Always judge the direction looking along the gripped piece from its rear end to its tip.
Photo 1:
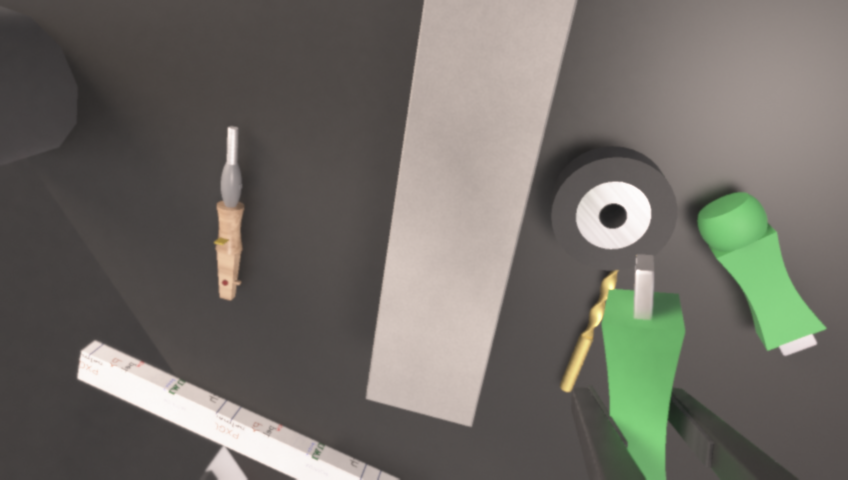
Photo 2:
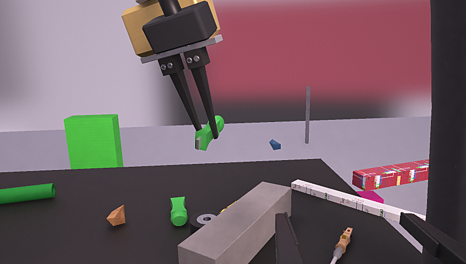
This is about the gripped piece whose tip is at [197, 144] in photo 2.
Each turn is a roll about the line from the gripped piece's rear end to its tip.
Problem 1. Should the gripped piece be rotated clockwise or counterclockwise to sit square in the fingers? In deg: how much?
Clockwise, 21°
